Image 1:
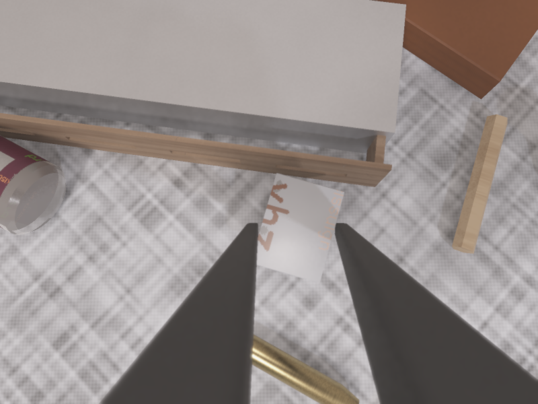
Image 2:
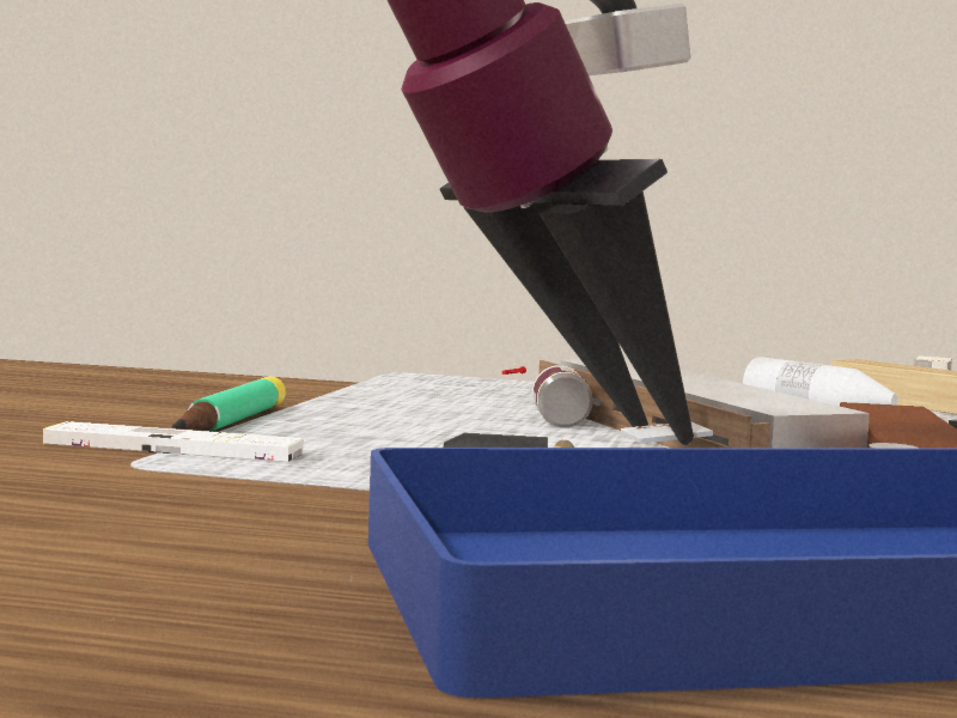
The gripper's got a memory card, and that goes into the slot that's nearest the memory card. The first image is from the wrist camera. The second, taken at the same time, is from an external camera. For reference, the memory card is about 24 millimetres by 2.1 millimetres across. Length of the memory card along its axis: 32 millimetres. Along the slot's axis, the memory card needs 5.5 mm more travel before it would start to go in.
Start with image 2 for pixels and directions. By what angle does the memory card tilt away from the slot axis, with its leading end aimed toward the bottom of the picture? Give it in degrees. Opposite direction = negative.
-4.1

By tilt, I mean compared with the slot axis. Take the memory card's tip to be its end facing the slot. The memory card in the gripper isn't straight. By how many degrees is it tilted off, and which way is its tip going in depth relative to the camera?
9.0°, tip toward the camera

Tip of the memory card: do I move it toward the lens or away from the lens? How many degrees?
Away from the lens, 9.0°

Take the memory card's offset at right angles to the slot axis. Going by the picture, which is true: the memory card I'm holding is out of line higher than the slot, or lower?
higher

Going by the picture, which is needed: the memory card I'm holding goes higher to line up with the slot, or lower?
lower

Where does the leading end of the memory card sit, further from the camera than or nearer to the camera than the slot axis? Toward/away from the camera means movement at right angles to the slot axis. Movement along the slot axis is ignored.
nearer

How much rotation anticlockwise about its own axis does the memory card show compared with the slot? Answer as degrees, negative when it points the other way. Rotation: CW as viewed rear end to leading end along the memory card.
0.0
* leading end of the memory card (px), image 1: (310, 182)
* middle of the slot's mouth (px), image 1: (311, 170)
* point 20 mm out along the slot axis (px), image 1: (304, 225)
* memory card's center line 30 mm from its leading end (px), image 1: (286, 267)
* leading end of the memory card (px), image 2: (701, 428)
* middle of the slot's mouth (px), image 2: (712, 438)
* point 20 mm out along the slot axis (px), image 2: (671, 439)
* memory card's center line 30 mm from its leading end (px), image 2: (634, 435)
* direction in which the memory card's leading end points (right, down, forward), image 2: [0.97, -0.09, 0.24]
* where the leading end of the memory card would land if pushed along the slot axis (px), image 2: (712, 427)
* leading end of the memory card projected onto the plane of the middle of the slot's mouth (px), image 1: (312, 167)
